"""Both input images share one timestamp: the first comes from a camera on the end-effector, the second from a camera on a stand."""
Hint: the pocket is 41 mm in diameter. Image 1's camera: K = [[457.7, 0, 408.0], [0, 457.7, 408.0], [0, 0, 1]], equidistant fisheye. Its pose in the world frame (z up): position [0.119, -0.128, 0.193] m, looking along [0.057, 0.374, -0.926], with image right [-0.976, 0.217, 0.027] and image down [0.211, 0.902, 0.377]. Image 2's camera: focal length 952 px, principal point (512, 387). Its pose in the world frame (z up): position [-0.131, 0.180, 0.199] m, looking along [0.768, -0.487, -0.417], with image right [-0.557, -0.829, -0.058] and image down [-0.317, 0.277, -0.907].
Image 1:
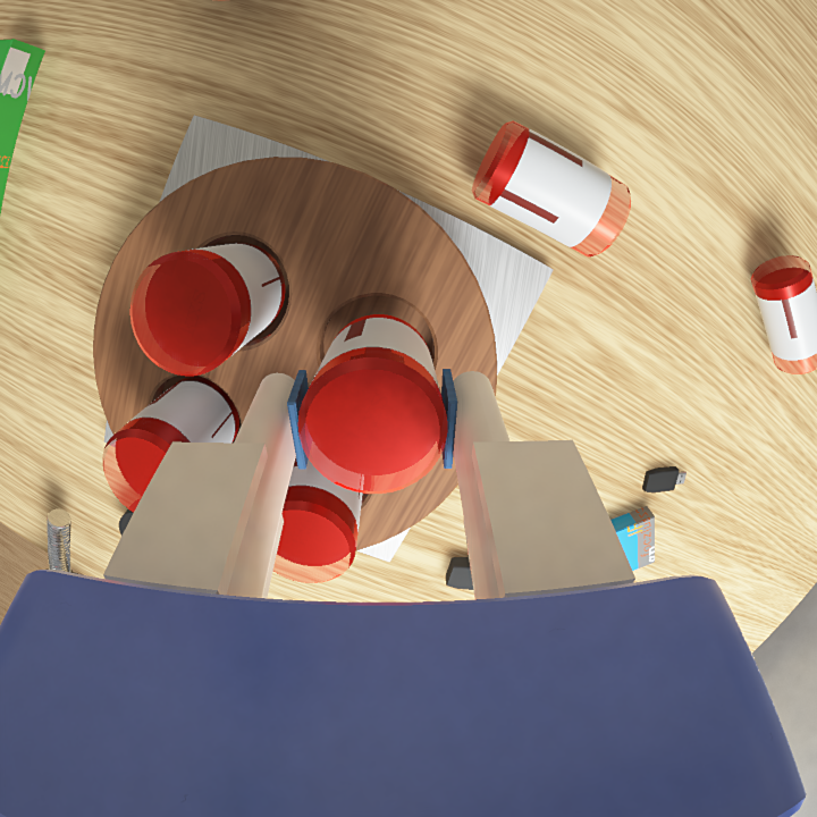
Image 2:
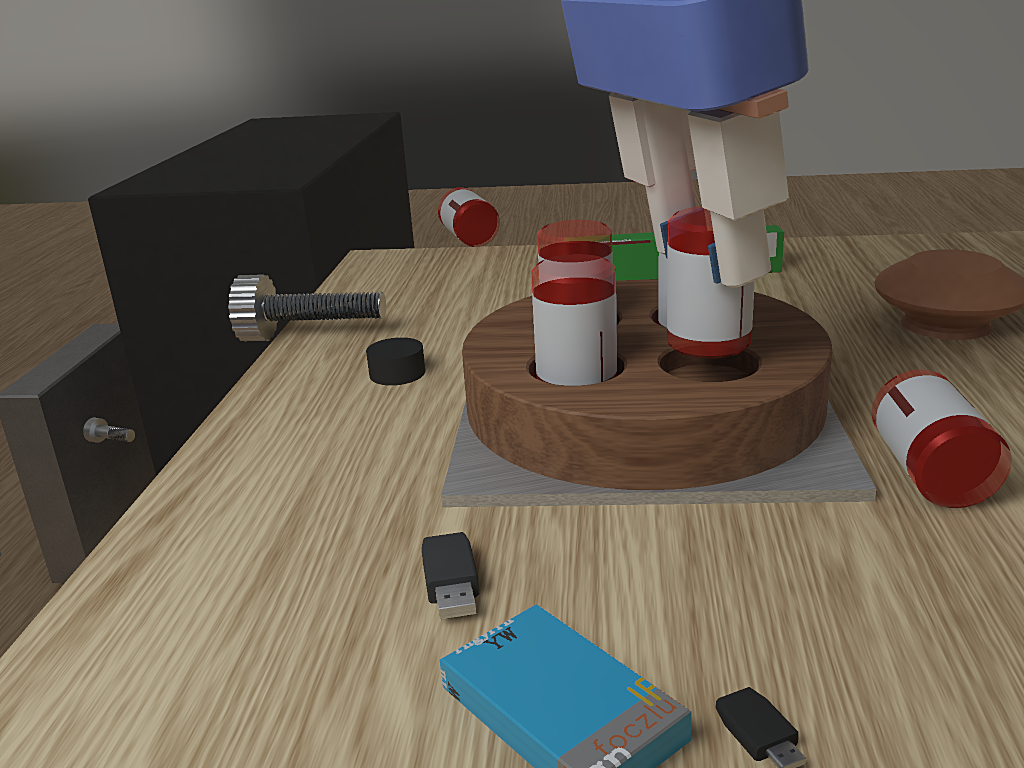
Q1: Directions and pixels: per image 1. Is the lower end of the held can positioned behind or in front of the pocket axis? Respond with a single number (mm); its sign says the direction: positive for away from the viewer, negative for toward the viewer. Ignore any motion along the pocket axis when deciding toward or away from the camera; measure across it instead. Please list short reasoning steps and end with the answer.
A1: Image 1: leading end at (379, 363), pocket at (376, 353)
Image 2: leading end at (708, 344), pocket at (709, 360)
Let g be the gap along the axis, d the offset away from image 1's camera, and s the offset to the right in image 1
s ≈ 1.3 mm
In image 1 it looks 3.2 mm out along the axis: 0.27 g + 0.96 d - 0.01 s = 3.2
In image 2 it looks 7.0 mm out along the axis: 0.92 g - 0.16 d - 0.36 s = 7.0
Solving: g = 8.3 mm, d = 1.0 mm
Answer: 1.0
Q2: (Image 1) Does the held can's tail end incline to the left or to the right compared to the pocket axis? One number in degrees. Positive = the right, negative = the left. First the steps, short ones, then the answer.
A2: Leading end at (379, 363)
50 mm back along its center line: (372, 425)
If it were straight, that would be at (372, 425)
The difference has a component of 0.6 px to the right
At about 4.28 px/mm, that's 0.6 / 4.28 = 0.1 mm
Its tail end leans asin(0.1 / 50) = 0° that way
Answer: 0
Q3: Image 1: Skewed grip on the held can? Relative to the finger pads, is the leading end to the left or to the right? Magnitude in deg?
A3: 0°
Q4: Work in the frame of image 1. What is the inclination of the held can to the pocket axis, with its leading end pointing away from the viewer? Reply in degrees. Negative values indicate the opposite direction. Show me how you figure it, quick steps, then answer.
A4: Leading end at (379, 363)
50 mm back along its center line: (372, 425)
If it were straight, that would be at (372, 425)
The difference has a component of 0.5 px away from the viewer
At about 3.9 px/mm, that's 0.5 / 3.9 = 0.1 mm
Its tail end leans asin(0.1 / 50) = 0° that way
Answer: 0
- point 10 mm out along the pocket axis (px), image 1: (375, 361)
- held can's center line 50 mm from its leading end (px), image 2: (712, 226)
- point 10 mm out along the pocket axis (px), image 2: (709, 338)
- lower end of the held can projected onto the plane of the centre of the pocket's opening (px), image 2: (708, 362)
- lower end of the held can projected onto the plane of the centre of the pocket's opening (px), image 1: (380, 357)
